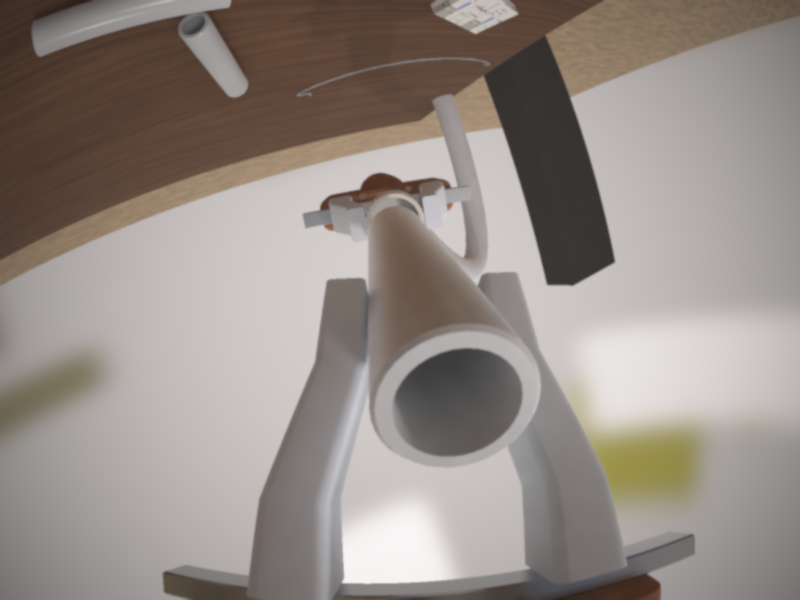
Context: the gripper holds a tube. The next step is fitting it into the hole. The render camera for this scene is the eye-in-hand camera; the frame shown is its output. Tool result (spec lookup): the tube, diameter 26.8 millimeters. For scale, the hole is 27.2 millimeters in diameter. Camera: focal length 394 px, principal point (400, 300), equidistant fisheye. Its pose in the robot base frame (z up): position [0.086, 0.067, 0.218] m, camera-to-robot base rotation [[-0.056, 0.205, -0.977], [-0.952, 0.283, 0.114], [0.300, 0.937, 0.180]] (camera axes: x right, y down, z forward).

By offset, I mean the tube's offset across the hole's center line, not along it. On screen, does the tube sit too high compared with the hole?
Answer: No
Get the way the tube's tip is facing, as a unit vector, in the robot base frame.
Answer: [-0.98, 0.08, -0.18]
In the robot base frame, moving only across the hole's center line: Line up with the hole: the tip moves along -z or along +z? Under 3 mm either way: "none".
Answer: none
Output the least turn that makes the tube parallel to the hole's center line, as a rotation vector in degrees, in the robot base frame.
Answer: [0, 1, 3]
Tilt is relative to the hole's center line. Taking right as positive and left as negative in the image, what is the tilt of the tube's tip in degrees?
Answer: -3°
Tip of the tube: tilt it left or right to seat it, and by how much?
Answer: Right by 3°
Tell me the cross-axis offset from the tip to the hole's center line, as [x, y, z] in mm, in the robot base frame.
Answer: [0.3, -0.4, -1.6]
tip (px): (396, 233)
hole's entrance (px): (395, 222)
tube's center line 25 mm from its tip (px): (400, 244)
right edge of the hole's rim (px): (420, 222)
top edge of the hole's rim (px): (395, 197)
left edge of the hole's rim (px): (369, 222)
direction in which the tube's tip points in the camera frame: [-0.08, -0.34, 0.94]
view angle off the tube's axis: 11°
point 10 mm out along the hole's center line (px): (395, 225)
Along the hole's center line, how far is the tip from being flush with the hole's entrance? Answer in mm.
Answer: Can't tell exactly when looking along the axis: probably 11 to 33 mm. A look from the side would help.
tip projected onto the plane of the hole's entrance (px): (395, 225)
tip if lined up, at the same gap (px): (395, 230)
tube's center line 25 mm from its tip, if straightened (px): (397, 244)
